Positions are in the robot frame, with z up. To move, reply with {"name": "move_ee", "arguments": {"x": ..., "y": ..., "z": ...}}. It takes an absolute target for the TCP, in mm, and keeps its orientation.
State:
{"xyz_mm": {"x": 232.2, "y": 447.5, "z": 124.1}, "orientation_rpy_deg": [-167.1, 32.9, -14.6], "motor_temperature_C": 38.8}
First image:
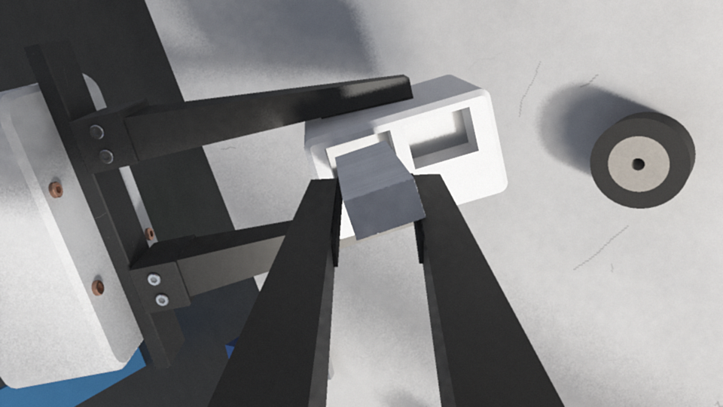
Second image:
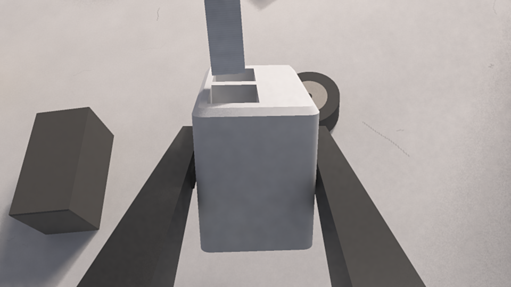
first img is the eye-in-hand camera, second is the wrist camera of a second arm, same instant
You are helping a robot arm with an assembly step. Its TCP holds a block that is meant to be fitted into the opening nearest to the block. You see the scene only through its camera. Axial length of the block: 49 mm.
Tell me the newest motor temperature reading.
38.8 C
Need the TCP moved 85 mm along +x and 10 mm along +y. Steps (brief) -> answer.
Now at {"x": 232.2, "y": 447.5, "z": 124.1}
Move by {"x": 85.0, "y": 10.0, "z": 0.0}
x: 232.2 + 85.0 = 317.2
y: 447.5 + 10.0 = 457.5
z: 124.1 + 0.0 = 124.1
Final answer: {"name": "move_ee", "arguments": {"x": 317.2, "y": 457.5, "z": 124.1}}
